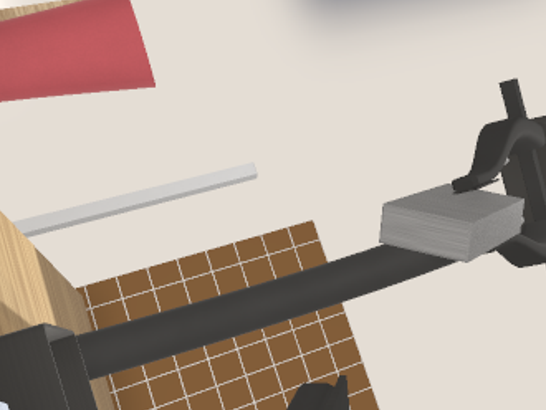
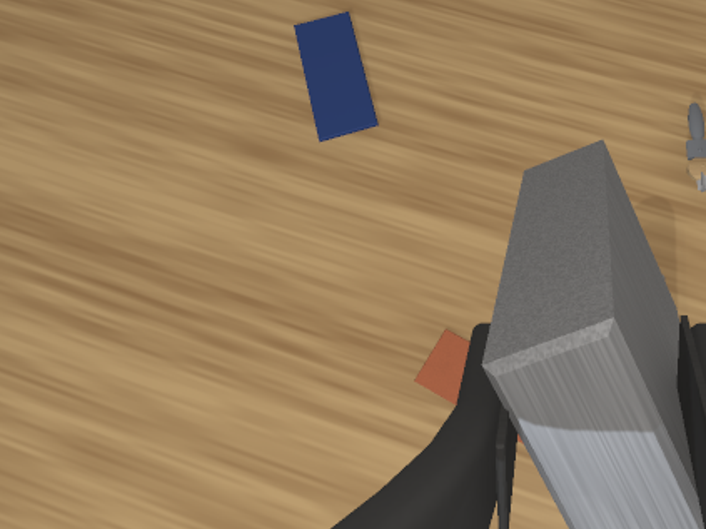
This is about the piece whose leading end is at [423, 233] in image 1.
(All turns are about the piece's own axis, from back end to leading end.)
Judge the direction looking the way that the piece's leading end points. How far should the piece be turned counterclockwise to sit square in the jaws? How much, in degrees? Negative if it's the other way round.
-23

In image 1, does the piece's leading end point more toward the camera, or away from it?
toward
